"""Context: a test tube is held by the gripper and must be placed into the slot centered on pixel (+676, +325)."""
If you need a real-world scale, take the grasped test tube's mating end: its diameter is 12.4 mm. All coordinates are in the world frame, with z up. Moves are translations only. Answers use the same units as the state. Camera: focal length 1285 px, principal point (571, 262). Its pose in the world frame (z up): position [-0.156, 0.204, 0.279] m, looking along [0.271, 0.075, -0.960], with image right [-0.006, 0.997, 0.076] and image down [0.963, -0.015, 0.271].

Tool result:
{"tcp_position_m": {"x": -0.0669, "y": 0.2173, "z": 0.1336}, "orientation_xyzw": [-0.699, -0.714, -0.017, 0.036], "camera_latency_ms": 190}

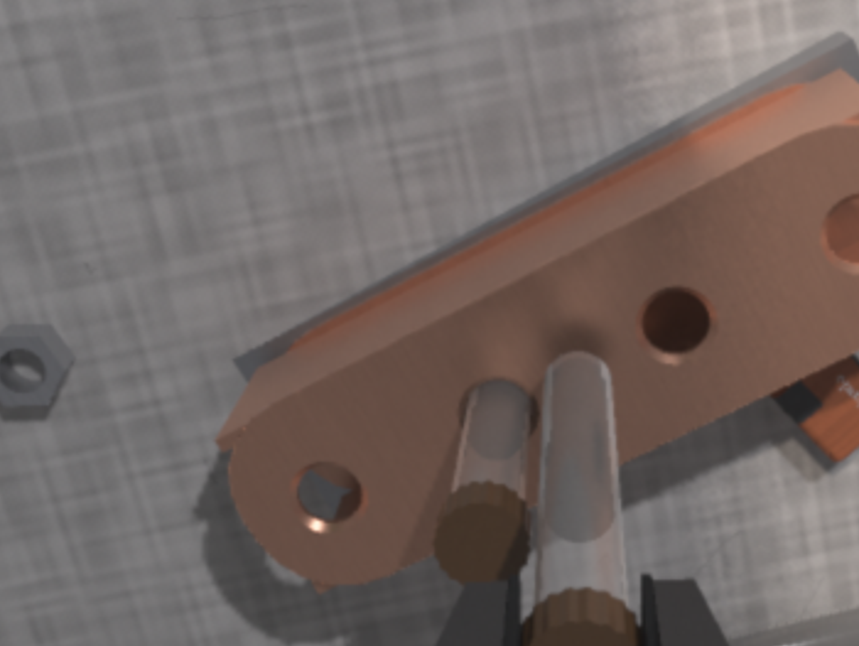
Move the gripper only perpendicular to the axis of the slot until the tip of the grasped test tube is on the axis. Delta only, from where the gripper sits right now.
{"x": -0.0080, "y": 0.0186, "z": 0.0017}

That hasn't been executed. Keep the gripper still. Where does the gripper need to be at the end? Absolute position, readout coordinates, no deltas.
{"x": -0.0669, "y": 0.2173, "z": 0.1336}
